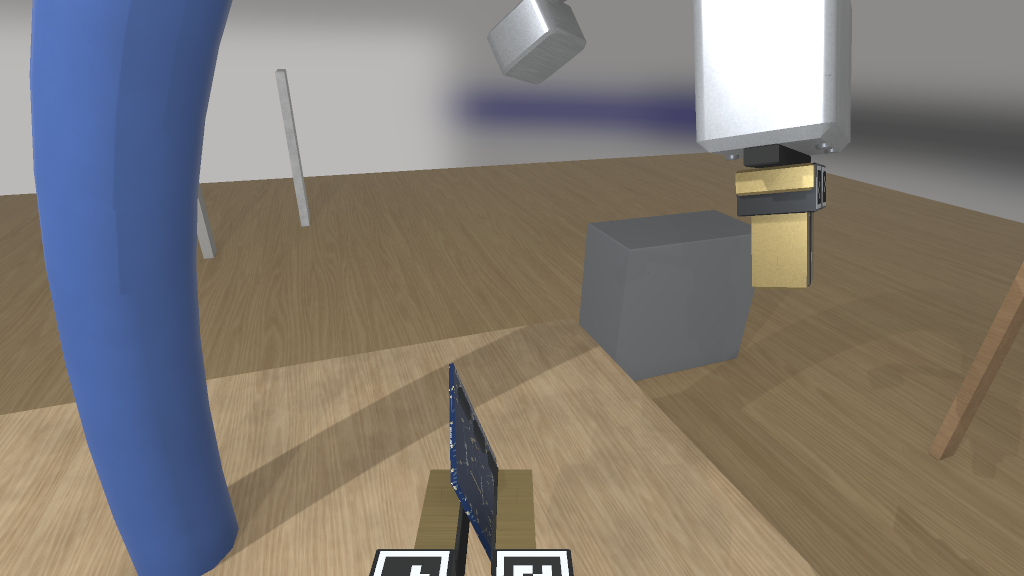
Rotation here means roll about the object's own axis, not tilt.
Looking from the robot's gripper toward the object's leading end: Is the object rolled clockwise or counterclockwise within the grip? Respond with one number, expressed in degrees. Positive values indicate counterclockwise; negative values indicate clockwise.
18.4
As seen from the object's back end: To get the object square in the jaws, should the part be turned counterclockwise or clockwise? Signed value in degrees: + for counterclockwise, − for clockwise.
-18.4
